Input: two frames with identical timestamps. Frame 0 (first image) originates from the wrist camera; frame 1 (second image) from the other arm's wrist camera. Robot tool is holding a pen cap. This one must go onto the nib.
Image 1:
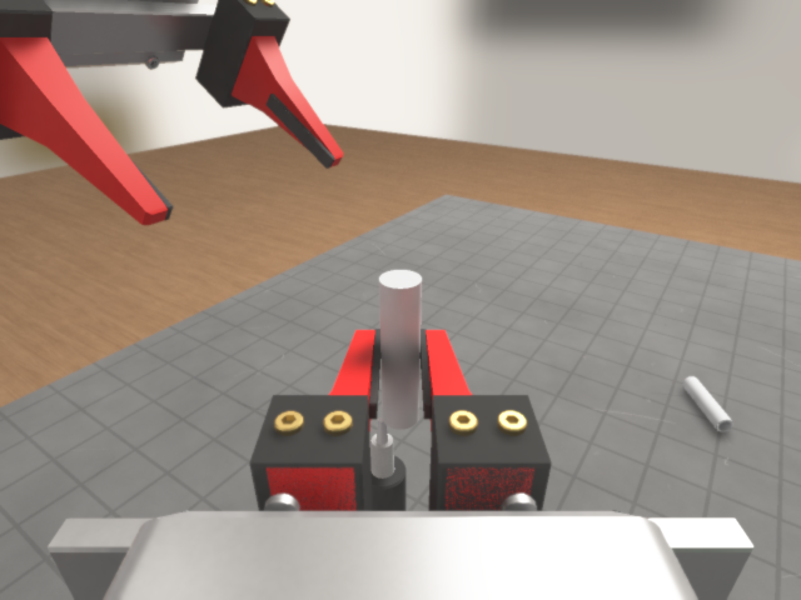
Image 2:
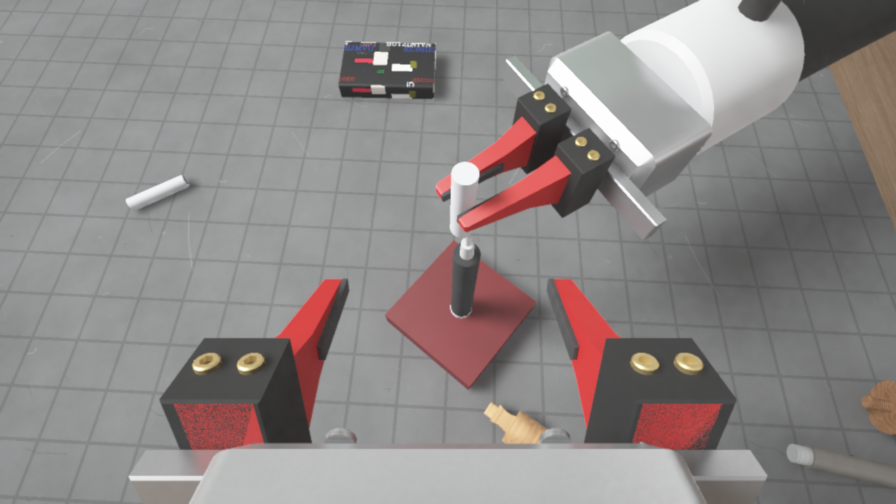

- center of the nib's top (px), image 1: [381, 419]
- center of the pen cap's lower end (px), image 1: [400, 417]
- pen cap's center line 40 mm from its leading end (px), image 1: [400, 296]
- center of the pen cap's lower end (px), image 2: [461, 227]
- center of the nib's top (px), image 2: [468, 235]
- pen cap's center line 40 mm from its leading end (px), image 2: [464, 180]
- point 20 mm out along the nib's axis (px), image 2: [470, 215]
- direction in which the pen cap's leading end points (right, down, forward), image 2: [-0.01, 0.42, 0.91]
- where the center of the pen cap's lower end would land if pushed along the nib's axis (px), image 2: [461, 228]
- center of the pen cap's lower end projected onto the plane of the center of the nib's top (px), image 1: [400, 417]
